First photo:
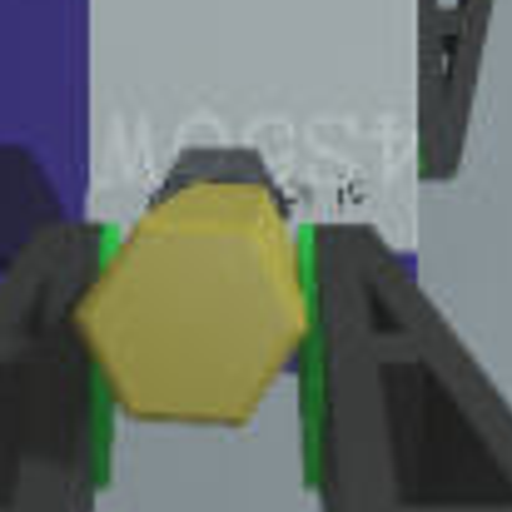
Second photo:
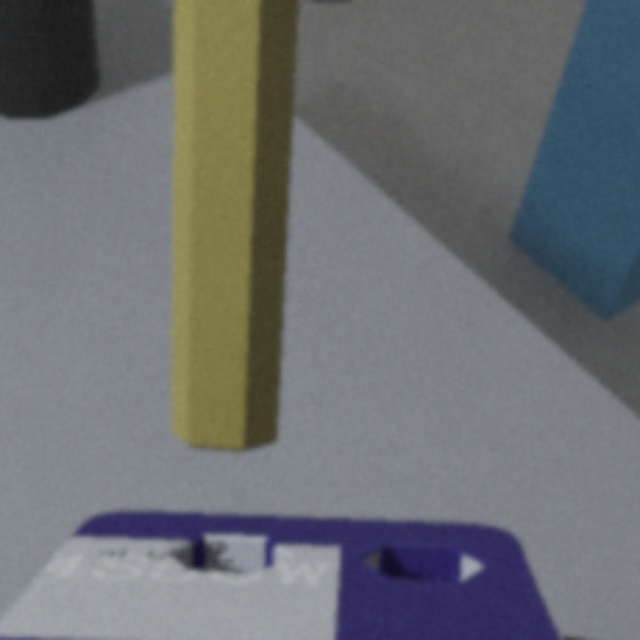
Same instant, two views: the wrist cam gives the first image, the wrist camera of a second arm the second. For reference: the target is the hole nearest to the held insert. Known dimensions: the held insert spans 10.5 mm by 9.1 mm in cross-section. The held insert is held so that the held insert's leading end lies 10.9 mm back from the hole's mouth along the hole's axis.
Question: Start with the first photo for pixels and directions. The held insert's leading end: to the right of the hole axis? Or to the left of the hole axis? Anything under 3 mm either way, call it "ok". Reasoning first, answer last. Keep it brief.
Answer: Leading end at (227, 241), hole at (217, 212)
Gap along the axis ≈ 10.9 mm
Pushed straight in, it lands at (226, 233)
Its miss has a component of 8.2 px to the right
Scale that way ≈ 11.83 px/mm
Offset = 8.2 / 11.83 = 0.7 mm
So: ok
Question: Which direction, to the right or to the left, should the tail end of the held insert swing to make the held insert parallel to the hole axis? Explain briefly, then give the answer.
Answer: Leading end at (227, 241)
50 mm back along its center line: (203, 294)
If it were straight, that would be at (236, 302)
The difference has a component of 33.2 px to the left
At about 19.0 px/mm, that's 33.2 / 19.0 = 1.7 mm
Its tail end leans asin(1.7 / 50) = 2° that way, so its leading end points to the right
So: right
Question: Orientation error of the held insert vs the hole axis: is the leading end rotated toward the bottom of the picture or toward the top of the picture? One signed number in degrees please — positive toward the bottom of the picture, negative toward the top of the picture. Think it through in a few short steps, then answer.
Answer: Leading end at (227, 241)
50 mm back along its center line: (203, 294)
If it were straight, that would be at (236, 302)
The difference has a component of 8.2 px toward the top of the picture
At about 18.98 px/mm, that's 8.2 / 18.98 = 0.4 mm
Its tail end leans asin(0.4 / 50) = 0° that way
So: 0
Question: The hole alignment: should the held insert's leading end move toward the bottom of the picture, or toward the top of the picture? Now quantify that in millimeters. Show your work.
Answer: Leading end at (227, 241), hole at (217, 212)
Gap along the axis ≈ 10.9 mm
Pushed straight in, it lands at (226, 233)
Its miss has a component of 20.5 px toward the bottom of the picture
Scale that way ≈ 11.82 px/mm
Offset = 20.5 / 11.82 = 1.7 mm
So: 1.7 mm up
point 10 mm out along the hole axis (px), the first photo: (218, 218)
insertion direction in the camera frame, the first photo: [-0.05, 0.00, 1.00]
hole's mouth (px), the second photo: (229, 553)
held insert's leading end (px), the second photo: (223, 440)
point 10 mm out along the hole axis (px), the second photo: (229, 454)
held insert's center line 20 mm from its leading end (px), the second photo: (230, 221)
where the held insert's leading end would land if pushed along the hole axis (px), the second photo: (224, 547)
